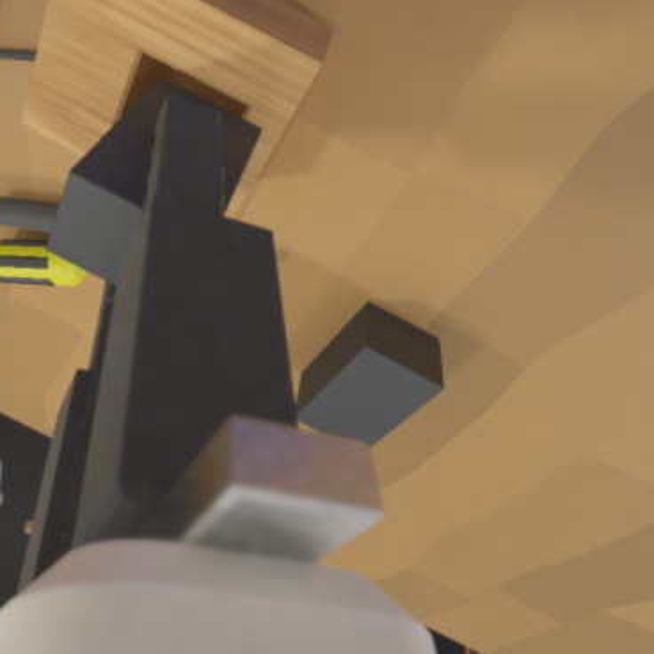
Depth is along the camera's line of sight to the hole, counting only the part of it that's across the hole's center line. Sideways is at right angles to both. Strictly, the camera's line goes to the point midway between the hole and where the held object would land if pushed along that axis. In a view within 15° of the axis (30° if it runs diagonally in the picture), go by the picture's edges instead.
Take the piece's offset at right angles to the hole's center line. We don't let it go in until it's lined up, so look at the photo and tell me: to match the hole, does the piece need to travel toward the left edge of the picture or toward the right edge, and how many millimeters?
Toward the left edge, 7.9 mm
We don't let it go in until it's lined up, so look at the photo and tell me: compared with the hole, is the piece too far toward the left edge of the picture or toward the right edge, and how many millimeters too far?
Toward the right edge, 7.9 mm
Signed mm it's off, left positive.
-7.9 mm
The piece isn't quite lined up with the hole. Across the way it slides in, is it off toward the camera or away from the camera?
away
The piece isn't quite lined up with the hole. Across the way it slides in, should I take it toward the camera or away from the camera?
toward
